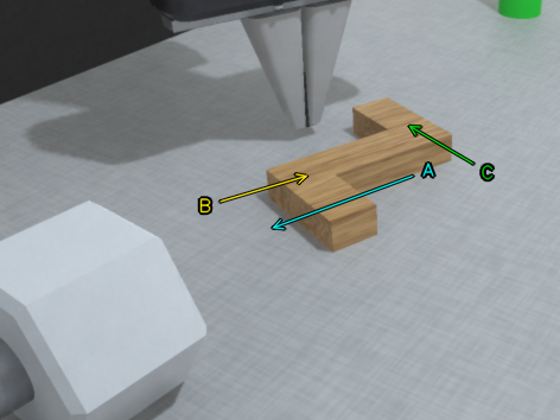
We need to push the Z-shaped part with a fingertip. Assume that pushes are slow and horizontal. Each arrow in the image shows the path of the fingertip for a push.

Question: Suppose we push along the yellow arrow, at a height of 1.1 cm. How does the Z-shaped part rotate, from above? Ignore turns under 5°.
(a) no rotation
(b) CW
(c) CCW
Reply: a

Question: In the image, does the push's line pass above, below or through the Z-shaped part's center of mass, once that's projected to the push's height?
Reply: Through it

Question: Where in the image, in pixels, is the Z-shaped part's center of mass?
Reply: [363, 164]

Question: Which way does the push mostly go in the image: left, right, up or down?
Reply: right

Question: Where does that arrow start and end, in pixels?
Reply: From [220, 201] to [306, 176]
